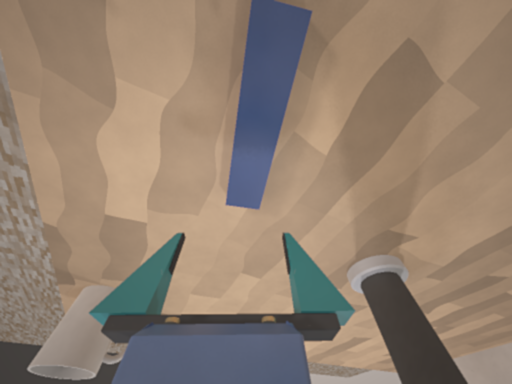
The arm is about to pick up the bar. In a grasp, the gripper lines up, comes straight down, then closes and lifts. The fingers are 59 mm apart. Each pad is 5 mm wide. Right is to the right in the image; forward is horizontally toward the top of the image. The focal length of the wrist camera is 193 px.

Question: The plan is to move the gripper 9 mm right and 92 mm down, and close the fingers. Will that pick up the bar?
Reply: Yes.

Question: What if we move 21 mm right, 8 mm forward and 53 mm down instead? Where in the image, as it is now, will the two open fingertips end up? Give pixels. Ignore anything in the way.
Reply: [227, 177] and [300, 177]

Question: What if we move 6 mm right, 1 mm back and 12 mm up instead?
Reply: [189, 252] and [294, 252]

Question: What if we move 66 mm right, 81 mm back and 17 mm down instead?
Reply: [281, 278] and [344, 278]

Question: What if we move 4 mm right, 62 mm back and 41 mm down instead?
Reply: [215, 245] and [276, 244]

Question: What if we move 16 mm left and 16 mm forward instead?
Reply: [150, 216] and [256, 216]

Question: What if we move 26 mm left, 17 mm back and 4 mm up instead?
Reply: [148, 257] and [241, 257]

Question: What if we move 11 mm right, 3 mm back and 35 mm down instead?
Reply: [213, 202] and [291, 202]
